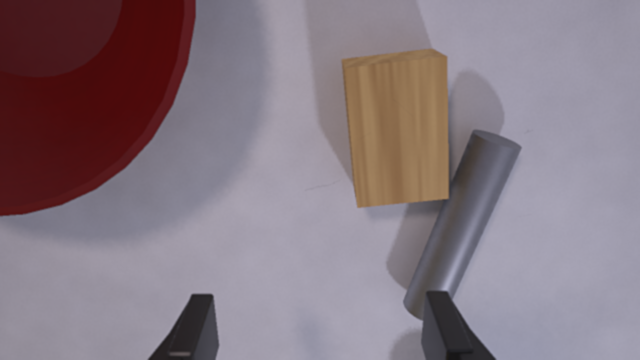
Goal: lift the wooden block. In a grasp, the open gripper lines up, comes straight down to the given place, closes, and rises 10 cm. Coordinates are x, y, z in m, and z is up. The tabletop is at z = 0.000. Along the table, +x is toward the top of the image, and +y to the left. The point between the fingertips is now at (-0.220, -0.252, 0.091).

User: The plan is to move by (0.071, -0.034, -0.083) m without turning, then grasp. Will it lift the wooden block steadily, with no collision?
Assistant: Yes

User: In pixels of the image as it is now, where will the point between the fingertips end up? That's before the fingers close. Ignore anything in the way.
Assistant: (401, 46)

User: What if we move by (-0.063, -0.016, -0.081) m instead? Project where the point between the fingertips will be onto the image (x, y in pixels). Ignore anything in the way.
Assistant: (349, 315)

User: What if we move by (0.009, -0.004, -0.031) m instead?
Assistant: (331, 243)

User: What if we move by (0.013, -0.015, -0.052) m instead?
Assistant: (356, 207)

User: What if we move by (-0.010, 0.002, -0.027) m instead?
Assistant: (313, 293)
